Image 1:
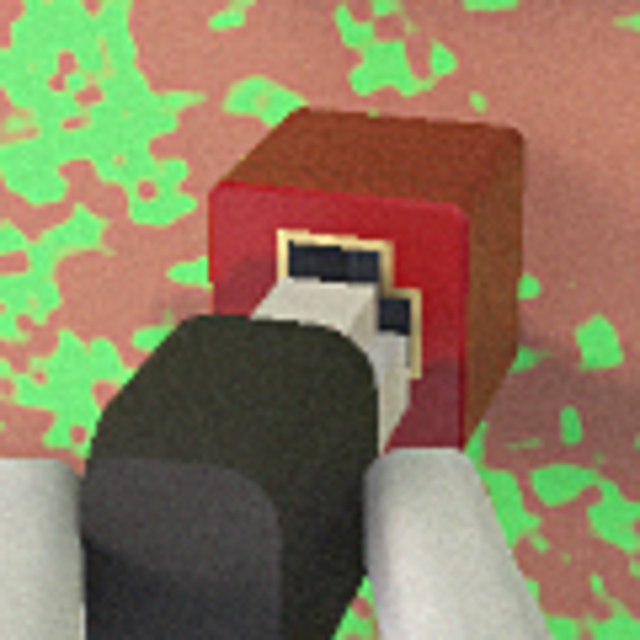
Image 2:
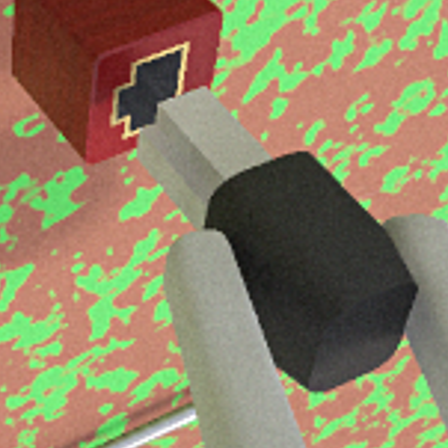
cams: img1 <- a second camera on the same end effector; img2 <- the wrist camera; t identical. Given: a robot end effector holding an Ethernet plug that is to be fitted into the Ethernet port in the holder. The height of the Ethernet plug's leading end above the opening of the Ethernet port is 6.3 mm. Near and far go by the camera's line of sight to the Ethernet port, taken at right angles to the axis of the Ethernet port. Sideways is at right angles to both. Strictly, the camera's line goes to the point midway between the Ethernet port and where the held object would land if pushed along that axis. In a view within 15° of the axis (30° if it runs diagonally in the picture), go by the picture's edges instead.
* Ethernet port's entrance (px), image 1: [334, 324]
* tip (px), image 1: [329, 360]
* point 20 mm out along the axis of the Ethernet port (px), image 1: [246, 439]
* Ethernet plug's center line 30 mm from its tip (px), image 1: [197, 558]
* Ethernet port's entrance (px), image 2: [155, 90]
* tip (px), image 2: [175, 127]
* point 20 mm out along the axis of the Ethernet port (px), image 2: [258, 199]
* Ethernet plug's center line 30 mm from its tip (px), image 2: [339, 313]
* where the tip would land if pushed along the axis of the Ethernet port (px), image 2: [145, 94]
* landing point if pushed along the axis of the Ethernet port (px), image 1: [355, 326]
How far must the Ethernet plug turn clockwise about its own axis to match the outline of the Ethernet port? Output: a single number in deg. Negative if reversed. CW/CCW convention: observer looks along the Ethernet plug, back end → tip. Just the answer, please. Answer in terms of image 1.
0
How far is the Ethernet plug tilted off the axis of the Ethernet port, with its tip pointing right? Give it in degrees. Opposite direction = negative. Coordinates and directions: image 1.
-2
